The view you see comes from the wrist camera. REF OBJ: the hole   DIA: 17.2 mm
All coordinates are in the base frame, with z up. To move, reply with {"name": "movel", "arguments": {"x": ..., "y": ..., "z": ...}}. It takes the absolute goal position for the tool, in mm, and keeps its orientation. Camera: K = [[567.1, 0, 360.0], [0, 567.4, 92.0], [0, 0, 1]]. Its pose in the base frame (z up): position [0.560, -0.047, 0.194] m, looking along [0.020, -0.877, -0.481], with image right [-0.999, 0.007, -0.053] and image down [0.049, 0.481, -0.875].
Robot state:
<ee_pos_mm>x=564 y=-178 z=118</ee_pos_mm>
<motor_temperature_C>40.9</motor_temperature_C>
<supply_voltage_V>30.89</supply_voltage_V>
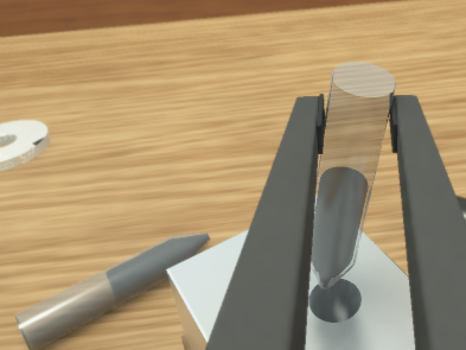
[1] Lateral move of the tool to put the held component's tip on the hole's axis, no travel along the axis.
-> {"name": "movel", "arguments": {"x": 561, "y": -174, "z": 118}}
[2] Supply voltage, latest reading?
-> 30.89 V
